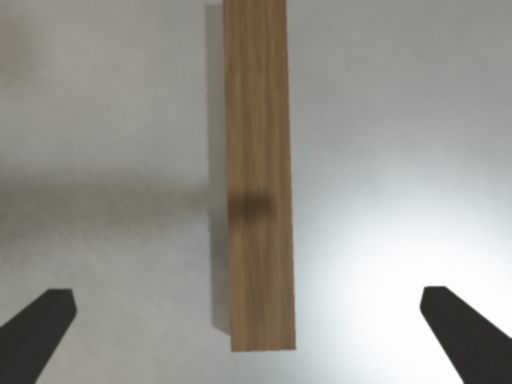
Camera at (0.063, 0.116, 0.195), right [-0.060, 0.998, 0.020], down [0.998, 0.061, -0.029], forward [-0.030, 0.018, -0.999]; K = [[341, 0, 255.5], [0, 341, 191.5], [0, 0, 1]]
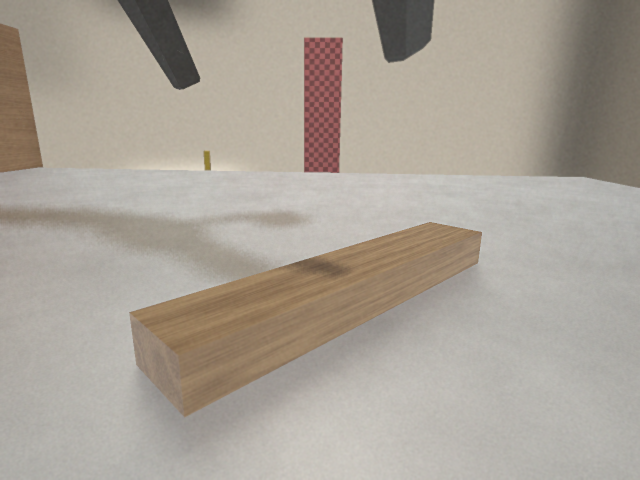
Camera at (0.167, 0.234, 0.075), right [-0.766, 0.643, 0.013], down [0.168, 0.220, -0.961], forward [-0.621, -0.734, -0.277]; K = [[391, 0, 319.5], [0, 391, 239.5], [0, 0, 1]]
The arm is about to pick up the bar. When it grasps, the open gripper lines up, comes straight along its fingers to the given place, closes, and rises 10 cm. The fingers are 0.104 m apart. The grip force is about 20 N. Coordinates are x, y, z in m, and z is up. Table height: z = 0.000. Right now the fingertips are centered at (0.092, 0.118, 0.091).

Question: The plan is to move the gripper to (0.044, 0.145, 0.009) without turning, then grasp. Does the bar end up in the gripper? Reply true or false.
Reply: true

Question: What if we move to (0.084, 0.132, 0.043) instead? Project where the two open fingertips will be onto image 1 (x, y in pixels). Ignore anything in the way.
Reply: (165, 251) and (399, 249)
